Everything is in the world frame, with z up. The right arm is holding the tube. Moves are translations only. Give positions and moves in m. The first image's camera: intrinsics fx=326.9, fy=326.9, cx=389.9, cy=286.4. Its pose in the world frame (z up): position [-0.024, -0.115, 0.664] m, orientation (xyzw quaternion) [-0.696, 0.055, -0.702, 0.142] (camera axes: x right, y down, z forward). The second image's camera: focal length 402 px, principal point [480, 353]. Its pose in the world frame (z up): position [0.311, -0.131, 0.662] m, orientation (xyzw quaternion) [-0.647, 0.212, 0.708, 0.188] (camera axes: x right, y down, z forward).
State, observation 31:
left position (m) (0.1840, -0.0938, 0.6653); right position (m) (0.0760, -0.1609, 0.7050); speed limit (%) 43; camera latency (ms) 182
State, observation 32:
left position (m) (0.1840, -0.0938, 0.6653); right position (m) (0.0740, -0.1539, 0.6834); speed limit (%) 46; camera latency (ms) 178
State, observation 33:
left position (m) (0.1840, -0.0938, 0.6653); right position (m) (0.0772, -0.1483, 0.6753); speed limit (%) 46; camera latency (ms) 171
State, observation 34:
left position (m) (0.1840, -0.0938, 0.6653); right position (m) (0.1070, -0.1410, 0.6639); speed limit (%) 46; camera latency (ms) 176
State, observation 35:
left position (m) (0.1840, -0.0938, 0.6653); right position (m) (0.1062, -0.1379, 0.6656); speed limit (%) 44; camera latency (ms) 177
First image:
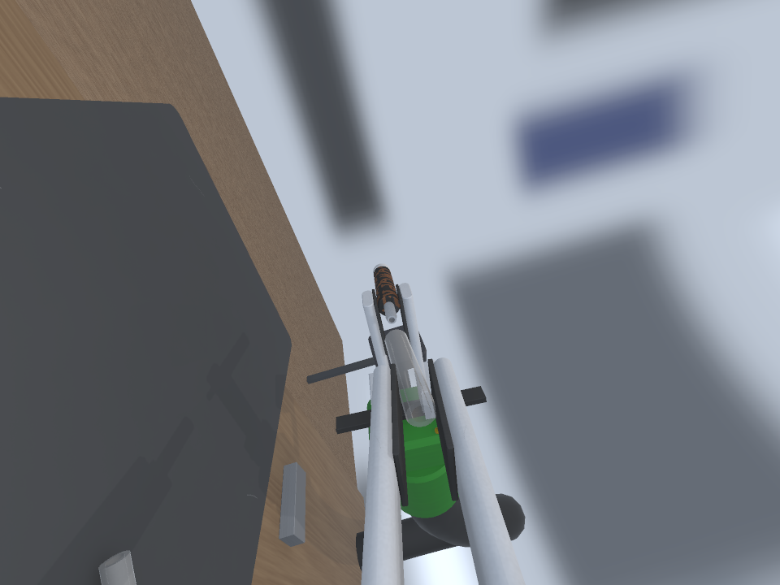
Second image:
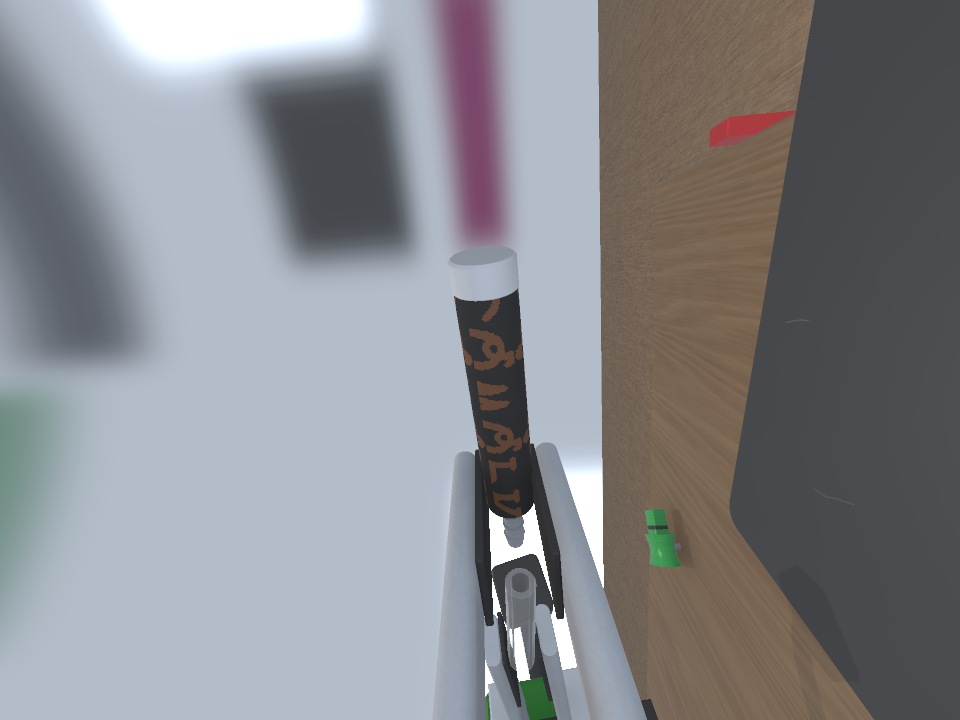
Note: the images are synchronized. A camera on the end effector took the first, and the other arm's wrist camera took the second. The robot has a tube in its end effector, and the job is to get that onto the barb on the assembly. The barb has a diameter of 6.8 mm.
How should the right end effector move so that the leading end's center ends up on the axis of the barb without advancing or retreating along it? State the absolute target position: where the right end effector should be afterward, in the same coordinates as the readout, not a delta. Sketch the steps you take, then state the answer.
Now at (0.1062, -0.1379, 0.6656)
Move by (0.0012, -0.0022, -0.0002)
x: 0.1062 + 0.0012 = 0.1074
y: -0.1379 - 0.0022 = -0.1401
z: 0.6656 - 0.0002 = 0.6654
=> (0.1074, -0.1401, 0.6654)
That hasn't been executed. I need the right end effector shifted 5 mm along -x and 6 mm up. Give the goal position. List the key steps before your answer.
Now at (0.1062, -0.1379, 0.6656)
Move by (-0.0050, 0.0000, 0.0060)
x: 0.1062 - 0.0050 = 0.1012
y: -0.1379 + 0.0000 = -0.1379
z: 0.6656 + 0.0060 = 0.6716
=> (0.1012, -0.1379, 0.6716)
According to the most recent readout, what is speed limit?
44%
